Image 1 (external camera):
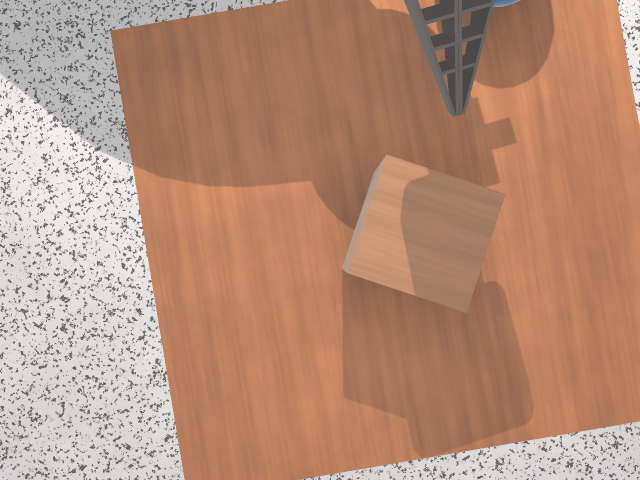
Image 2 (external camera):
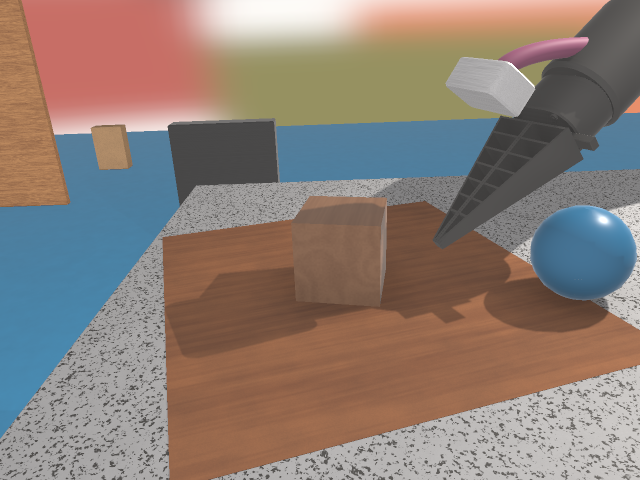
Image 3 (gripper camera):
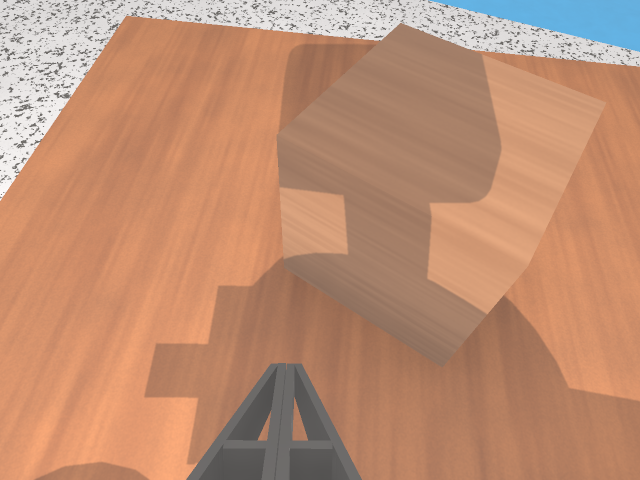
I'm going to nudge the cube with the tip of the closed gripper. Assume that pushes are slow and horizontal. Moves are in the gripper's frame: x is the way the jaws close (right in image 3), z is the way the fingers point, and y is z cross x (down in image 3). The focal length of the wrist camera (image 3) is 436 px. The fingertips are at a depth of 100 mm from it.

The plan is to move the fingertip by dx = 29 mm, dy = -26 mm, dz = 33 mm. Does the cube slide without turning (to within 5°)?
Yes.

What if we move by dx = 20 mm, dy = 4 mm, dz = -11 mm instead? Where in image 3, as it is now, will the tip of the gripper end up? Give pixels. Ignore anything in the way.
(378, 426)

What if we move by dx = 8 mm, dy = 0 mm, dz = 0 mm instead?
(320, 378)

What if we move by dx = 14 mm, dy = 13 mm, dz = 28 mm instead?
(335, 360)

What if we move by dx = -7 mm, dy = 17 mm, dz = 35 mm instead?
(270, 359)

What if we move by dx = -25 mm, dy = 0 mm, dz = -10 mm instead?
(163, 406)
